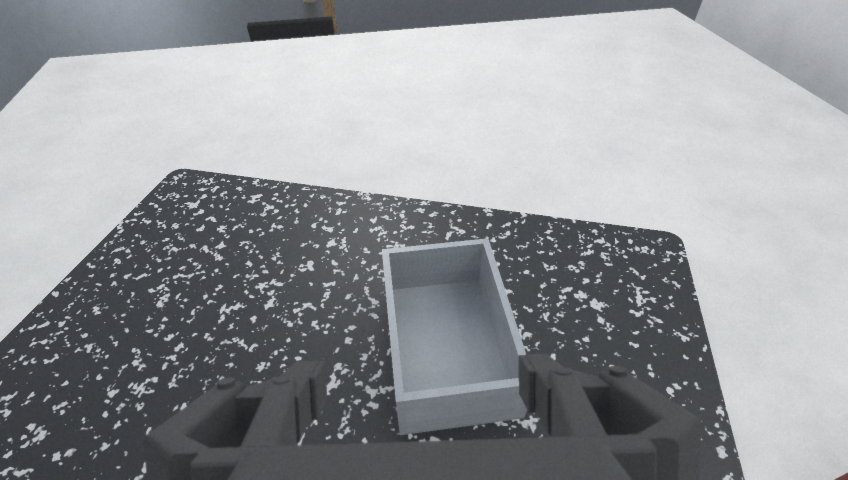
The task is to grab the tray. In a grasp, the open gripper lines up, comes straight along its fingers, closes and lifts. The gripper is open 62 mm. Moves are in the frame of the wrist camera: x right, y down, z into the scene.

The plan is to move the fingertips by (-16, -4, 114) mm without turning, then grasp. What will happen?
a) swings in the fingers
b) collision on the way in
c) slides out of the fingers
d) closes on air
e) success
e

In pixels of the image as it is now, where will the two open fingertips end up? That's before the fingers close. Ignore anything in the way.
(341, 312) and (449, 309)

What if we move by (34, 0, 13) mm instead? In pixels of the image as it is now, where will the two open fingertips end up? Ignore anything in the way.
(432, 368) and (607, 363)

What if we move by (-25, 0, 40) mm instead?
(287, 350) and (438, 345)

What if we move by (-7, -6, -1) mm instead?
(305, 361) and (498, 355)

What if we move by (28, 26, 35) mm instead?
(415, 417) and (570, 412)
